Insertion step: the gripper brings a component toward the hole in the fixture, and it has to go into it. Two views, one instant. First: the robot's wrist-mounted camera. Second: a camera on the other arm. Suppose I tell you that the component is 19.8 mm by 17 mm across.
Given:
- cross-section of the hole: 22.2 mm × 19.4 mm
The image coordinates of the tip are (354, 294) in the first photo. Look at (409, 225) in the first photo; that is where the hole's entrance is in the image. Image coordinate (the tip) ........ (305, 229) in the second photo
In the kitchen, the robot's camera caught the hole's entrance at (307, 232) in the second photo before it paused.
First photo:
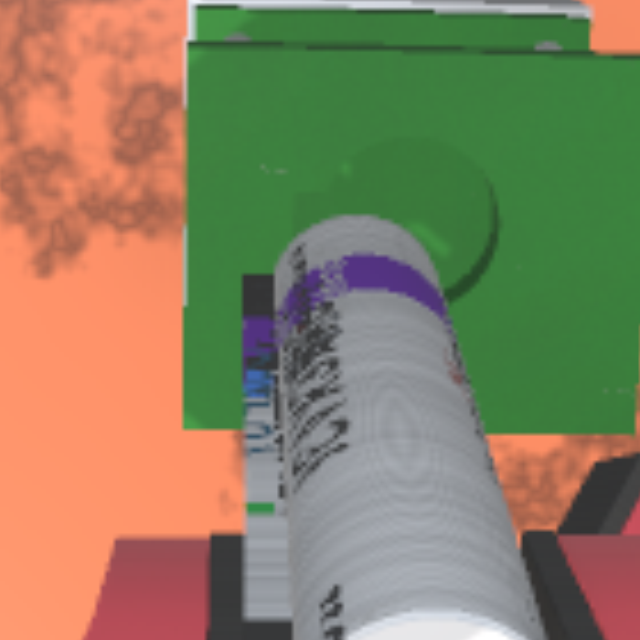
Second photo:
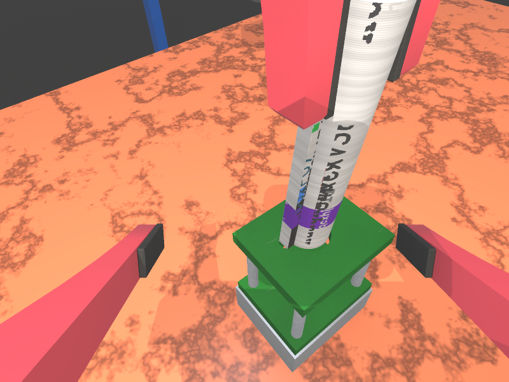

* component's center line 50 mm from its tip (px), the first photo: (391, 507)
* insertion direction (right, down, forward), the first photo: [0.00, -0.28, 0.96]
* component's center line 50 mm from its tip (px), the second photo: (334, 121)
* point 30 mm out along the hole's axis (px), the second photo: (315, 180)
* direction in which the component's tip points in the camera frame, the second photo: [-0.02, 0.62, 0.78]
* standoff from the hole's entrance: 12.4 mm
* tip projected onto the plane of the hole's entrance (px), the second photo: (303, 247)
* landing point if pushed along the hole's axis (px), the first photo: (347, 266)

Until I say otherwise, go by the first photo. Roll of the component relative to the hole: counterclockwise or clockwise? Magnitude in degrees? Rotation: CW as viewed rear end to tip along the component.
counterclockwise, 1 degree

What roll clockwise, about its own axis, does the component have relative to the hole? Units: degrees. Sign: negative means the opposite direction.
-1

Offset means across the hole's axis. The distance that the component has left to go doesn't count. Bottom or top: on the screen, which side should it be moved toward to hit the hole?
top

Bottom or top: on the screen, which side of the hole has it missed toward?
bottom

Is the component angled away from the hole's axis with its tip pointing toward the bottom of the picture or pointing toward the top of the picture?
up

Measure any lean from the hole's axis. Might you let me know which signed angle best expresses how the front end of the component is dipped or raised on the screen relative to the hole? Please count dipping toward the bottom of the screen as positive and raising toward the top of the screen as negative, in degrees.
-5°

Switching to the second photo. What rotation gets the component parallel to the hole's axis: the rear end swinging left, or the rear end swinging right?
left
